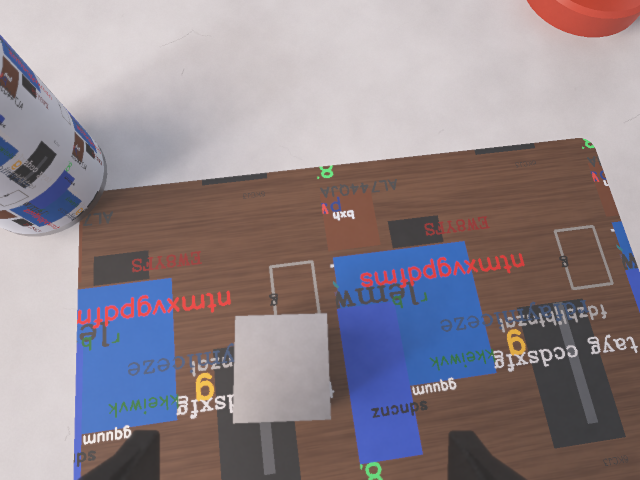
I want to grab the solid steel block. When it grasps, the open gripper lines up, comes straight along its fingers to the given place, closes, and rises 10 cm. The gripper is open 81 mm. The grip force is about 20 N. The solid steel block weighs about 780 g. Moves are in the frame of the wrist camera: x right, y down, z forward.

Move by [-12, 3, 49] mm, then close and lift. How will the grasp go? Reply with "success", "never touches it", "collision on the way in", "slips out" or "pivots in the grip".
never touches it

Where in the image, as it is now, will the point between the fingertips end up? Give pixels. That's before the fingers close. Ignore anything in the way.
[279, 408]

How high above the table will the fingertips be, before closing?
66 mm

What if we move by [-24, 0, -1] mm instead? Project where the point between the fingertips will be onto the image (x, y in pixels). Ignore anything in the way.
[220, 464]

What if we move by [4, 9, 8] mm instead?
[320, 478]

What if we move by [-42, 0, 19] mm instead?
[178, 432]
